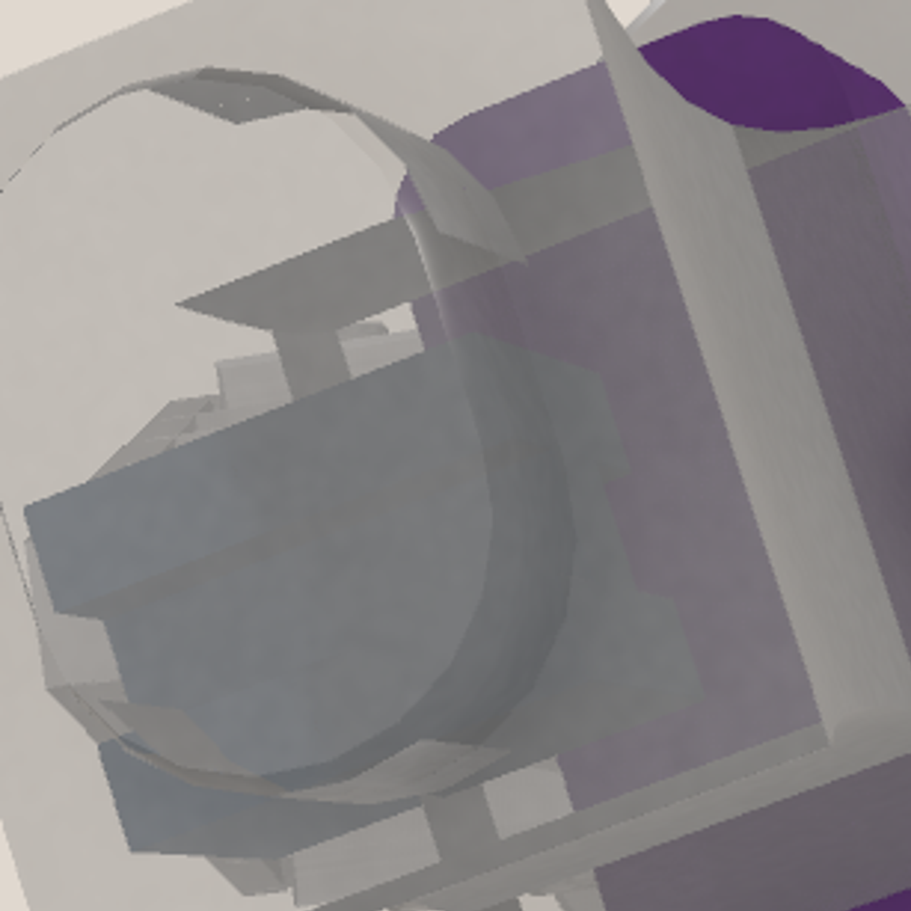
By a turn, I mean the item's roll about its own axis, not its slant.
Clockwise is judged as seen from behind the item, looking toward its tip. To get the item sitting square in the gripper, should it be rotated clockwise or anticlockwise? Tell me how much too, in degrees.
Anticlockwise, 12 deg

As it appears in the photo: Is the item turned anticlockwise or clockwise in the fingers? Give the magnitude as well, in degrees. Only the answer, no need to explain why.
Anticlockwise, 12 deg
